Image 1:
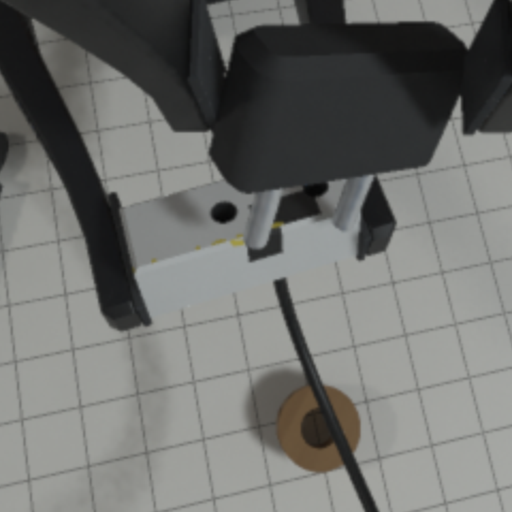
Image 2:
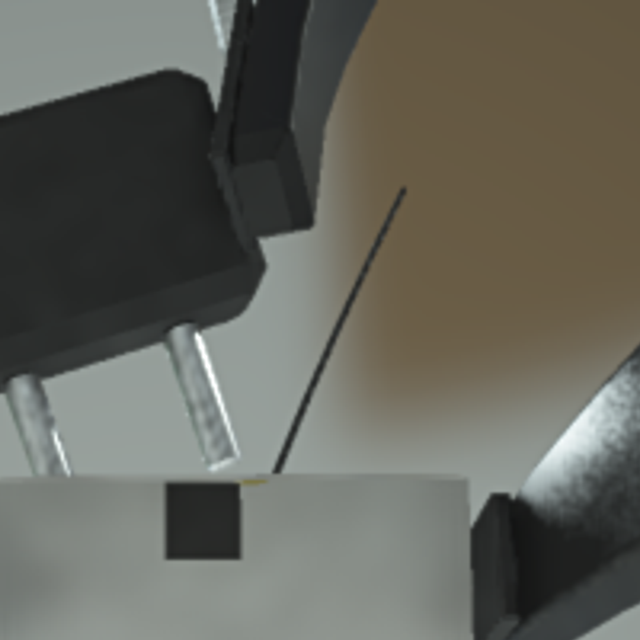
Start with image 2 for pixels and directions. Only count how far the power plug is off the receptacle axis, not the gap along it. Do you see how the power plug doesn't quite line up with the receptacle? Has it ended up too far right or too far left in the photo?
It's ended up too far left.

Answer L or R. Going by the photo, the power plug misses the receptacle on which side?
L

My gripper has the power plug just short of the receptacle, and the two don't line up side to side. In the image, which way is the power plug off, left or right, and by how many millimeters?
Left, 2 mm

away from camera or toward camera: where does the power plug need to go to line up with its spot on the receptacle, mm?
toward camera, 12 mm

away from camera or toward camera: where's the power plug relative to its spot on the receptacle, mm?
away from camera, 12 mm

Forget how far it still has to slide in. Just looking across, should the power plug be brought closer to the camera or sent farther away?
closer

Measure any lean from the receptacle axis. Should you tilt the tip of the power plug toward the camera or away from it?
toward

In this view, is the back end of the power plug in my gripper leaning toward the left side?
Yes

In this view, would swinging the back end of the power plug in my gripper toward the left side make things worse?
Yes

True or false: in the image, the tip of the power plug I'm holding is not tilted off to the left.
True
